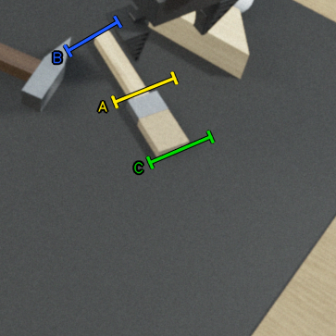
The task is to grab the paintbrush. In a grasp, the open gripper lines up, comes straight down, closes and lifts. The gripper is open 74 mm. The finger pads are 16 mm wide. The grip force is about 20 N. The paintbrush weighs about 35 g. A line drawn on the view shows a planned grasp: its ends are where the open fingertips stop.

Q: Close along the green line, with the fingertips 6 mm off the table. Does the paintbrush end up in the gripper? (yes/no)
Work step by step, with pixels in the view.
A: Open fingertips: (150, 162) and (210, 136)
Way in: clear.
The fingers overlap it by 6 mm from their tips.
Width at the pads: 34 mm
Once gripped, the pads press on it head-on.
Weight: about 35 g
Center of mass: (140, 97), 72 mm horizontally from the middle of where it's gripped
The pads can hold that.
Answer: yes
